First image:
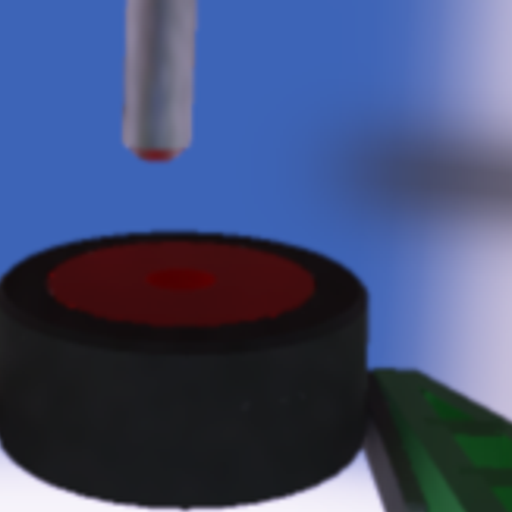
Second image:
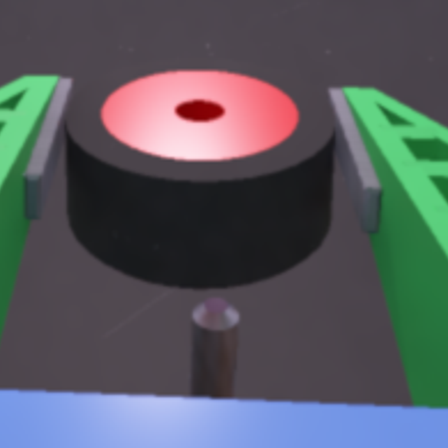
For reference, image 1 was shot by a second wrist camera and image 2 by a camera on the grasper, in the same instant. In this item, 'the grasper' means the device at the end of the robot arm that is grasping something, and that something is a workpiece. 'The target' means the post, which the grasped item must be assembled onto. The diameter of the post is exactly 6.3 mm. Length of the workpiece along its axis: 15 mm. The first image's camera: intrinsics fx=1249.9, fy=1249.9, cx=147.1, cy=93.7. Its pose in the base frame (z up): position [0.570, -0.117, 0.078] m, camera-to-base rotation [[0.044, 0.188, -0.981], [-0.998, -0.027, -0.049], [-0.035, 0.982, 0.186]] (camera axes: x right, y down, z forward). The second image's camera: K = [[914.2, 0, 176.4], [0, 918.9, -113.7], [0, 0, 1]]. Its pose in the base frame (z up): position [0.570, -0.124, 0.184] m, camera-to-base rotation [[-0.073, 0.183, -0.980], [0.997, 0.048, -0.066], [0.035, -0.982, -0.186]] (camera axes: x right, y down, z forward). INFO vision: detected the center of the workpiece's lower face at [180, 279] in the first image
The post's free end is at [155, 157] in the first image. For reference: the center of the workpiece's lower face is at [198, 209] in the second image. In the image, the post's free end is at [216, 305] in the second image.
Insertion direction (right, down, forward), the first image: [0.04, -0.98, -0.19]
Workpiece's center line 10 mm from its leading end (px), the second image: [199, 142]
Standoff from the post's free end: 0.0126 m
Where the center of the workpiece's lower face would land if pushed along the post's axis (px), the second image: [195, 292]
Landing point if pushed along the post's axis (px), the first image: [186, 152]
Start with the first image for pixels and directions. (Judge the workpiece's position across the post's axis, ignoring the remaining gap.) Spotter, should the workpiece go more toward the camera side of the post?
Yes
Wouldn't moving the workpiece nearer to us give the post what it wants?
Yes
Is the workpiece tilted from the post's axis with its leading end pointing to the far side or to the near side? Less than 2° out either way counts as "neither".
neither
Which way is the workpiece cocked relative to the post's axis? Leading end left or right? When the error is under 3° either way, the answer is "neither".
neither
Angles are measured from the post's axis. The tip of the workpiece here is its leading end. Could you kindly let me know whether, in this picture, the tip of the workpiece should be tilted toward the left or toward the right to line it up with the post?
The tip should be tilted toward the right.
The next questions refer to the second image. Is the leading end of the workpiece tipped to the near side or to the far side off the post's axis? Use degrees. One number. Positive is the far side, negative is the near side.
+1
